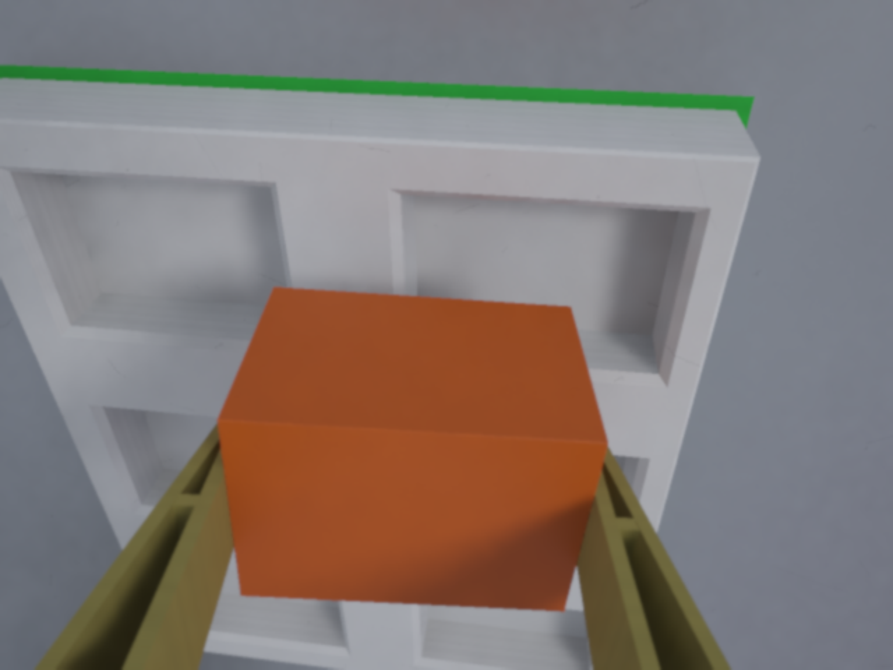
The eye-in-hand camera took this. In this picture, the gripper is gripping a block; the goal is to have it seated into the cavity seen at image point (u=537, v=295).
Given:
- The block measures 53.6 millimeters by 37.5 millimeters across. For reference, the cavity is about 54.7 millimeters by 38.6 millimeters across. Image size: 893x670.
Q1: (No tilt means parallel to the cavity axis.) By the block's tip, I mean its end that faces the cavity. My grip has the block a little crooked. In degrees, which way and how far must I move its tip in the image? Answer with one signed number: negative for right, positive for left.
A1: -7°
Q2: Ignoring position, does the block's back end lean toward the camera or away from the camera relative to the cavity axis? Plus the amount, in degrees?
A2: toward, 5 deg
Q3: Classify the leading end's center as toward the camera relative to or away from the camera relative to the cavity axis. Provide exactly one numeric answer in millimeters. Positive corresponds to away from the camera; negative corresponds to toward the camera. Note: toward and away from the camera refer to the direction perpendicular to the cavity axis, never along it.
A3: 13.1
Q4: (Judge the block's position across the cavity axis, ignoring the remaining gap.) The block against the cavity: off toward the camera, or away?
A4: away
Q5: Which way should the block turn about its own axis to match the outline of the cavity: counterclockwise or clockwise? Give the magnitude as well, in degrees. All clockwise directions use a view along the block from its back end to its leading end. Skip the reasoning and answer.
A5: counterclockwise, 4 deg
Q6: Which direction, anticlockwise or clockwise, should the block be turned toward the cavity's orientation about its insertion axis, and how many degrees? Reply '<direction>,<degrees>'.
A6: anticlockwise,4
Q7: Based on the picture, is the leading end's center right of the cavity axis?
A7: no
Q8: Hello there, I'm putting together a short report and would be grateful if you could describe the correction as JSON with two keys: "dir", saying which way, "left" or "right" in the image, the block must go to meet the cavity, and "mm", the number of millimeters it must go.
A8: {"dir": "right", "mm": 20.4}
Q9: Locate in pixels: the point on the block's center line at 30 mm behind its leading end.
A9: (411, 492)
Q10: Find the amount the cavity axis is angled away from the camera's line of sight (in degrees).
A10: 33 deg
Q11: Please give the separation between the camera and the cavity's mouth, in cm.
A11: 14.4 cm
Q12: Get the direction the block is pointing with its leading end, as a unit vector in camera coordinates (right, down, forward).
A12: [0.00, -0.55, 0.84]
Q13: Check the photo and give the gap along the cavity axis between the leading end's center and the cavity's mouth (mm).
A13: 16.2 mm
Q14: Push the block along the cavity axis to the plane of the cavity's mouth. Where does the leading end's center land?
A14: (430, 330)
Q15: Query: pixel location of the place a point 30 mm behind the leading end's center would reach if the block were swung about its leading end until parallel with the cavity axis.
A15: (387, 499)
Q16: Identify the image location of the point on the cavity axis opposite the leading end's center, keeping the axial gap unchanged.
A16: (534, 344)
